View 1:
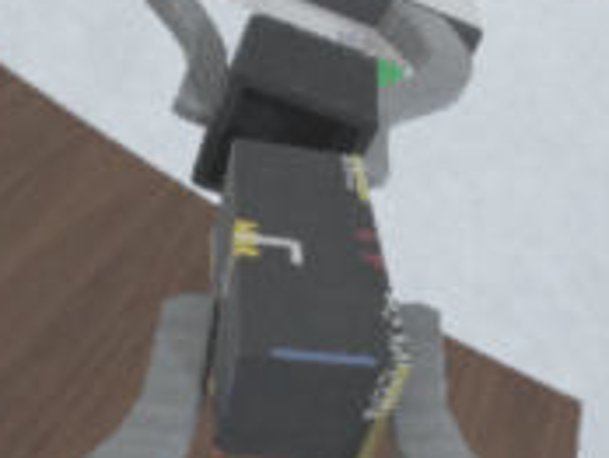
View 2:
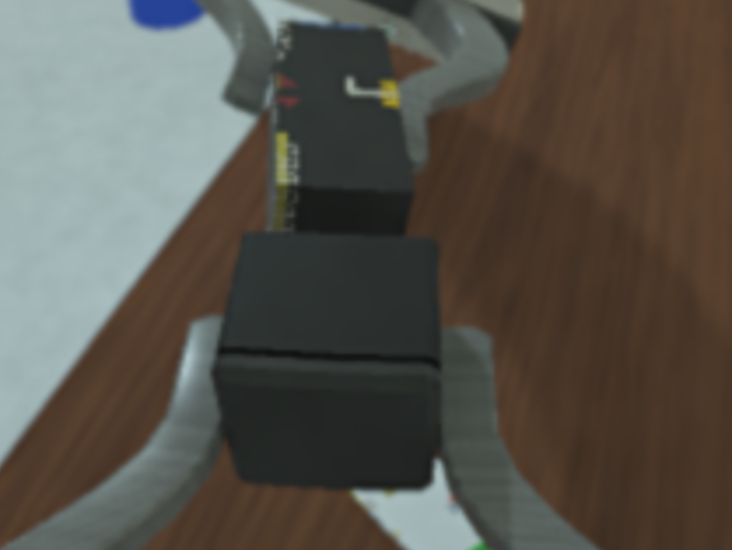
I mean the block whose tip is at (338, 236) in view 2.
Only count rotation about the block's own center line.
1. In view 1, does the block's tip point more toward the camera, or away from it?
away
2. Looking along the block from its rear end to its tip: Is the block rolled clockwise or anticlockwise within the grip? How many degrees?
14° clockwise
